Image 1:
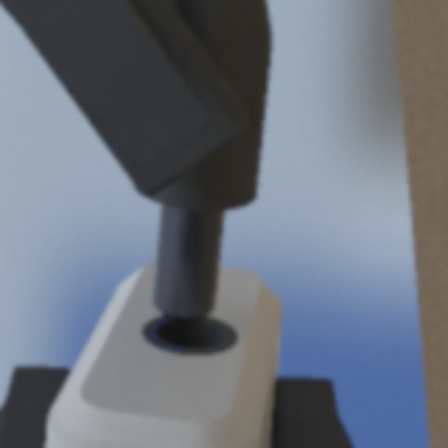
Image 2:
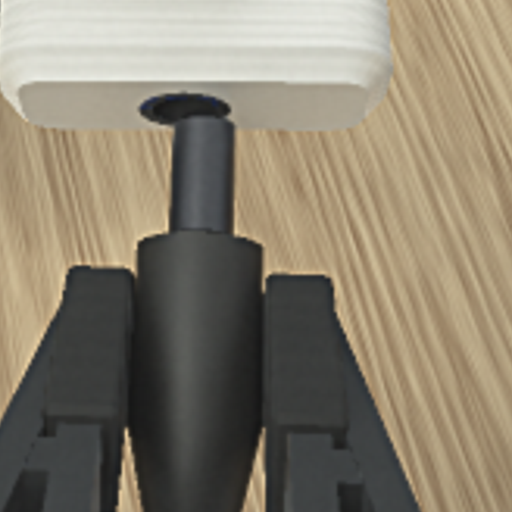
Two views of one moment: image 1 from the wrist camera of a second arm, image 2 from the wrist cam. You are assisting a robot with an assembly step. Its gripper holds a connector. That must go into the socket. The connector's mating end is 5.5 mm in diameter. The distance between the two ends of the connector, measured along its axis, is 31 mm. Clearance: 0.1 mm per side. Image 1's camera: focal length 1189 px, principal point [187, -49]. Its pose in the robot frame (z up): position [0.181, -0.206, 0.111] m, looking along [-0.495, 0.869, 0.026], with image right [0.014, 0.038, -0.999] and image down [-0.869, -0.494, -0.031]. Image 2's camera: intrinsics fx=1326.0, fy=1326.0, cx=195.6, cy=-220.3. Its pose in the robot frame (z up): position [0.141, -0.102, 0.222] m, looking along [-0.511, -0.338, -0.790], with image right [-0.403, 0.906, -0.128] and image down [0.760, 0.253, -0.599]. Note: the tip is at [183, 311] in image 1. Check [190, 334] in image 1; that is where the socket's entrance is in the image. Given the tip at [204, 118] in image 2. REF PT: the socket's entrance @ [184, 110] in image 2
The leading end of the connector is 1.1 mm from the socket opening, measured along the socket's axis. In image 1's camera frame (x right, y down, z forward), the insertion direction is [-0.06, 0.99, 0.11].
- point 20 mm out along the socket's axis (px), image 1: [205, 100]
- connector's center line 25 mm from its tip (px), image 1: [210, 25]
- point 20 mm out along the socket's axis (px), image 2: [181, 352]
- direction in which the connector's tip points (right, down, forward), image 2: [0.04, -0.84, 0.55]
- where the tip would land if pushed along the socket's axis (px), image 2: [205, 106]
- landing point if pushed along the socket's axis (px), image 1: [182, 323]

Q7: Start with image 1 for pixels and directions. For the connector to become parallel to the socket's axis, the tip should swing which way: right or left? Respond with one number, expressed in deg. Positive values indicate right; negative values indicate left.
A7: 1.6

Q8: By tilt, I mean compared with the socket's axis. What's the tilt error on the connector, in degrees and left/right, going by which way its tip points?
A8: 1.6° left

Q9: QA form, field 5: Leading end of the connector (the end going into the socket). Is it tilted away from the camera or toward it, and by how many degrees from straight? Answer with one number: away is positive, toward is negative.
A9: 1.8°

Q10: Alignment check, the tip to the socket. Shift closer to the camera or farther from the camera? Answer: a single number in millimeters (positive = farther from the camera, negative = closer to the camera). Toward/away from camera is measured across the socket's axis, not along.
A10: -1.9

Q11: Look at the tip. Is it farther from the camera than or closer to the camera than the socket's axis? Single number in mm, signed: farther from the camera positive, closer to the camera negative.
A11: 1.9
